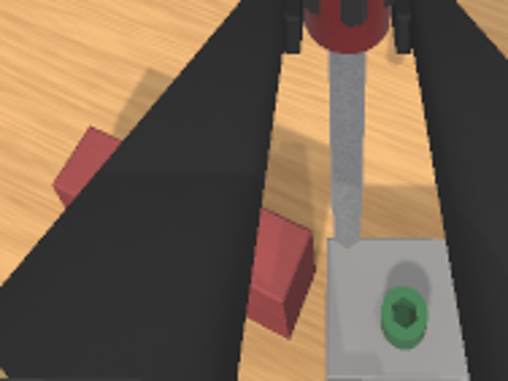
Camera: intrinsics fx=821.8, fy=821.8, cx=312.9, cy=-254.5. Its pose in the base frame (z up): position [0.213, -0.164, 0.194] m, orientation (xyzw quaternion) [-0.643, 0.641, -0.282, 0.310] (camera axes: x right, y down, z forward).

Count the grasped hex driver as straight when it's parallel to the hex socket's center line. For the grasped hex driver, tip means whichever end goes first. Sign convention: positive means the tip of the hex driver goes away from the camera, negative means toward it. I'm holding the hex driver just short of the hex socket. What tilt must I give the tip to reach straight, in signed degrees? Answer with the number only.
5
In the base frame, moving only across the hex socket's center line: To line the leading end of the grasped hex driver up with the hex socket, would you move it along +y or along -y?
-y
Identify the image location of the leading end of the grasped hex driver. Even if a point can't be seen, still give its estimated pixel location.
(346, 233)
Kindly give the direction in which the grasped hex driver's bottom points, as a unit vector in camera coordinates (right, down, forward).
[0.02, 0.81, 0.59]
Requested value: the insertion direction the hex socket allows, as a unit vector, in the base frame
[0.00, 0.00, -1.00]
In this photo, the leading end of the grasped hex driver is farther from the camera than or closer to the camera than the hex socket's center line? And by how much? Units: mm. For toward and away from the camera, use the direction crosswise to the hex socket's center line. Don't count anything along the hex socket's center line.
0.9 mm farther
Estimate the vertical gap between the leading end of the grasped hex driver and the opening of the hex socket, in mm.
39.4
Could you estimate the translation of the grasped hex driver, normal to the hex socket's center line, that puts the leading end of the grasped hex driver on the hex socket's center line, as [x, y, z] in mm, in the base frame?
[-2.0, -12.1, 0.0]
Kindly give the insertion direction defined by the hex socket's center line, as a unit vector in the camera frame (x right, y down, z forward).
[0.04, 0.76, 0.65]
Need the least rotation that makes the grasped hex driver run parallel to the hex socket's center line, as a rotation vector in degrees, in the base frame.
[-1, -5, 0]
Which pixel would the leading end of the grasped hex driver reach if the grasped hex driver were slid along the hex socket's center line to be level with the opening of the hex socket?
(348, 301)
